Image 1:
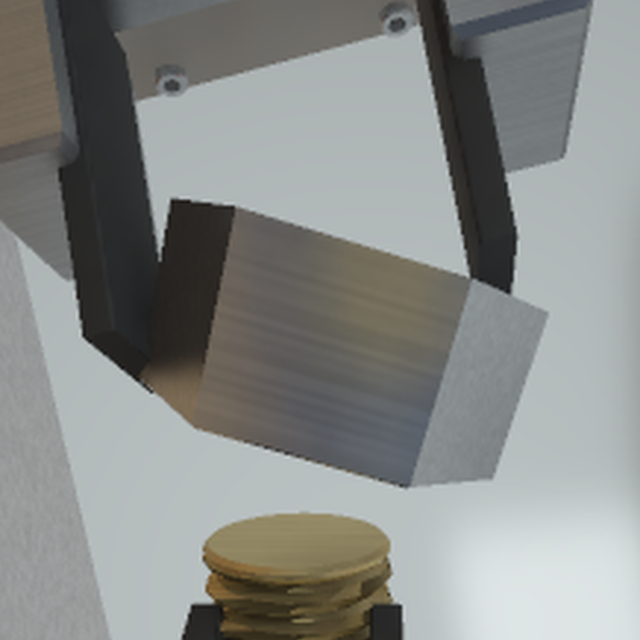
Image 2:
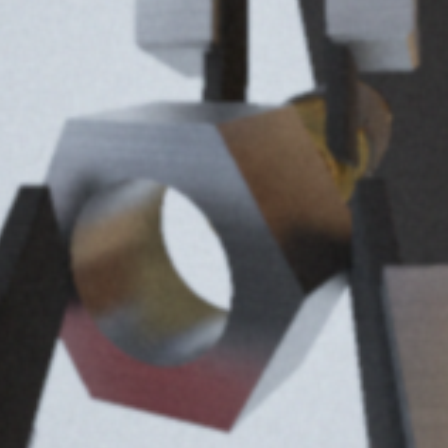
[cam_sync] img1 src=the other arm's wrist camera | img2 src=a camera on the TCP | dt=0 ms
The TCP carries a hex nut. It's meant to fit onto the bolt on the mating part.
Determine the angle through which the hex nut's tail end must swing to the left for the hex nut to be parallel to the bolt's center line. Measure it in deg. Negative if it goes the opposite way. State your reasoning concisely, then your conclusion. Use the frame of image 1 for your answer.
Leading end at (318, 431)
20 mm back along its center line: (362, 259)
If it were straight, that would be at (313, 252)
The difference has a component of 48.4 px to the right
At about 8.88 px/mm, that's 48.4 / 8.88 = 5.5 mm
Its tail end leans asin(5.5 / 20) = 16° that way, so its leading end points to the left
So: +16
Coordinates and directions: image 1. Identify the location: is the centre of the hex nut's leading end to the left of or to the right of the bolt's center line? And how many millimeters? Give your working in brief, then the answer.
Leading end at (318, 431), bolt at (297, 537)
Gap along the axis ≈ 12.4 mm
Pushed straight on, it lands at (320, 529)
Its miss has a component of 23.3 px to the right
Scale that way ≈ 7.99 px/mm
Offset = 23.3 / 7.99 = 2.9 mm
So: 2.9 mm right
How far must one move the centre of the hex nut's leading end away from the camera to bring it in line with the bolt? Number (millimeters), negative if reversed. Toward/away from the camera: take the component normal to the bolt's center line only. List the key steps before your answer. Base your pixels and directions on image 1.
Image 1: leading end at (318, 431), bolt at (297, 537)
Image 2: leading end at (230, 232), bolt at (265, 194)
Let g be the gap along the axis, d the offset away from image 1's camera, and s the offset to the right in image 1
s ≈ 2.9 mm
In image 1 it looks 12.7 mm out along the axis: 0.95 g + 0.31 d = 12.7
In image 2 it looks 0.9 mm across the axis (down is positive): 0.83 d - 0.56 s = 0.9
Solving: g = 12.4 mm, d = 3.0 mm
So: -3.0
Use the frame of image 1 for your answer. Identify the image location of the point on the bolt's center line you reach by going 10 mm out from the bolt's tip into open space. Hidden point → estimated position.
(294, 457)
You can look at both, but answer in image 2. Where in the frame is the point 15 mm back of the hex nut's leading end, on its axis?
(171, 261)
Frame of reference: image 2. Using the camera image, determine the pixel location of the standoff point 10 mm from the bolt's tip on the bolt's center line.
(250, 207)
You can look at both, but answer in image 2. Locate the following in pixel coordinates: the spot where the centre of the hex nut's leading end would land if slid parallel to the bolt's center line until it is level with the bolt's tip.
(250, 214)
